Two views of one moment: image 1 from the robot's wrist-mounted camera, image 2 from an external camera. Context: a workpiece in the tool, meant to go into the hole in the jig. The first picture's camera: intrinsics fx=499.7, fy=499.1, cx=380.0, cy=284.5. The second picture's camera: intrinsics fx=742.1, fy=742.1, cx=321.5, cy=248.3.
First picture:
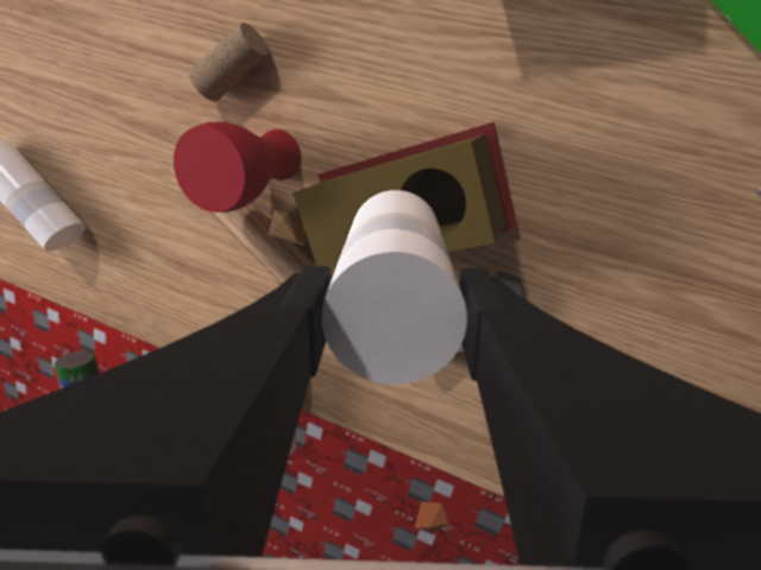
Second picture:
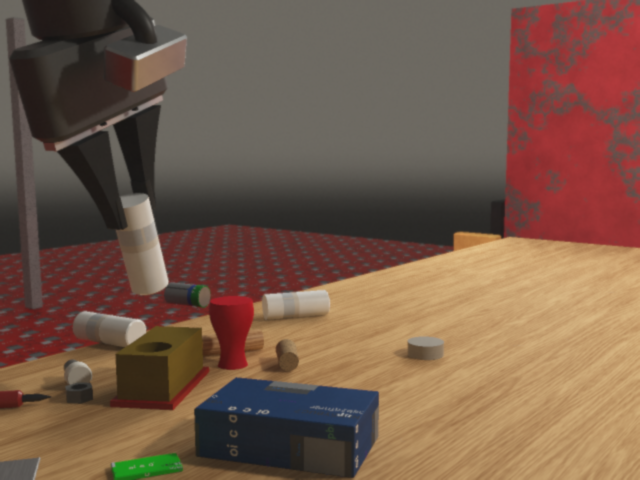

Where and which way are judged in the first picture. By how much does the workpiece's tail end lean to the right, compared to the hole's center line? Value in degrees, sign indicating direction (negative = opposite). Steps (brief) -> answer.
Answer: Tip at (395, 232)
50 mm back along its center line: (394, 284)
If it were straight, that would be at (329, 285)
The difference has a component of 62.0 px to the right
At about 3.97 px/mm, that's 62.0 / 3.97 = 15.6 mm
Its tail end leans asin(15.6 / 50) = 18° that way, so its tip points to the left
Final answer: 18
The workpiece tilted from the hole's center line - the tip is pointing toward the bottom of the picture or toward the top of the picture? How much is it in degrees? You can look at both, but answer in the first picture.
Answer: down, 2°
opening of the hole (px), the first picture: (431, 203)
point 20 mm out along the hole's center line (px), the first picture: (418, 214)
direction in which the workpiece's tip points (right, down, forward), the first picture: [0.03, -0.34, 0.94]
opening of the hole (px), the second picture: (153, 347)
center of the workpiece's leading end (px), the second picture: (150, 286)
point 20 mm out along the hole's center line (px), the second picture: (152, 321)
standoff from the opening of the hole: 47.7 mm
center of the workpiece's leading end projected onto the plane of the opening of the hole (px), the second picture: (152, 347)
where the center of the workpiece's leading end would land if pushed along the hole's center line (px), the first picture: (432, 203)
